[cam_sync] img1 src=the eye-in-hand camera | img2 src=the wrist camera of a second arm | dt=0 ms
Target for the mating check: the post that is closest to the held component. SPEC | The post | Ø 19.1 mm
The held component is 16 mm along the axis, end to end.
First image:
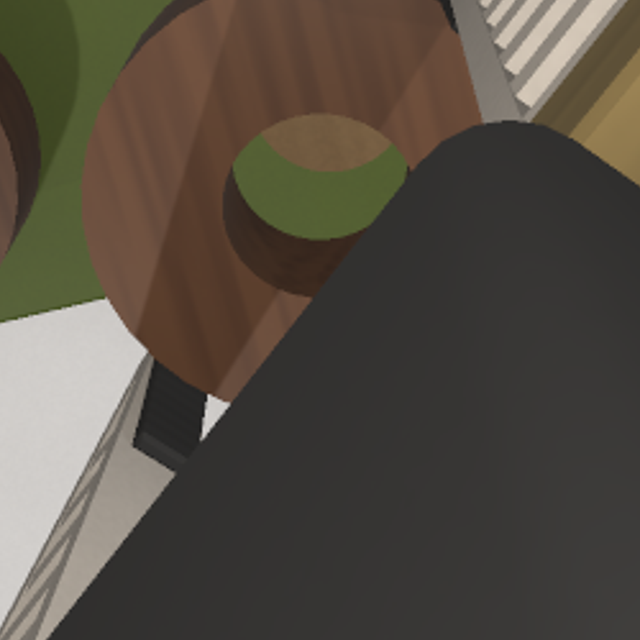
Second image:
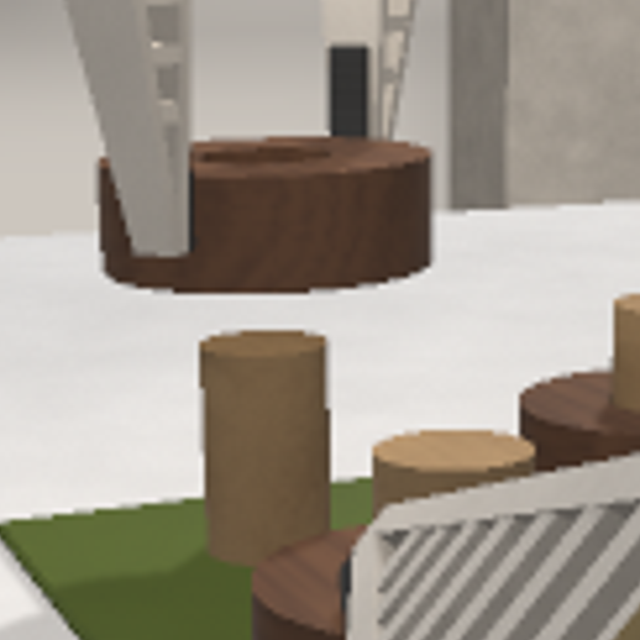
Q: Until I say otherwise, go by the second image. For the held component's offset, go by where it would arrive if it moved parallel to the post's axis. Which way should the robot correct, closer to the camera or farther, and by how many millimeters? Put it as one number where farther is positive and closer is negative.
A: -4.0 mm
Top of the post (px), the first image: x=329, y=97
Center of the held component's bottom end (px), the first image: x=320, y=157
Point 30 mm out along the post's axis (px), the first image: x=332, y=182
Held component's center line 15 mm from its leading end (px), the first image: x=320, y=204
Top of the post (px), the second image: x=263, y=342
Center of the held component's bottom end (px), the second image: x=267, y=265
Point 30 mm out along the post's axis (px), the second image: x=257, y=135
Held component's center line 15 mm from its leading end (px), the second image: x=264, y=162
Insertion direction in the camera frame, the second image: [0.03, 0.94, 0.33]
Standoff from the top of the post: 10.7 mm
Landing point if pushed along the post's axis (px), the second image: x=269, y=337
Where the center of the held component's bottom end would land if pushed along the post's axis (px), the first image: x=319, y=128
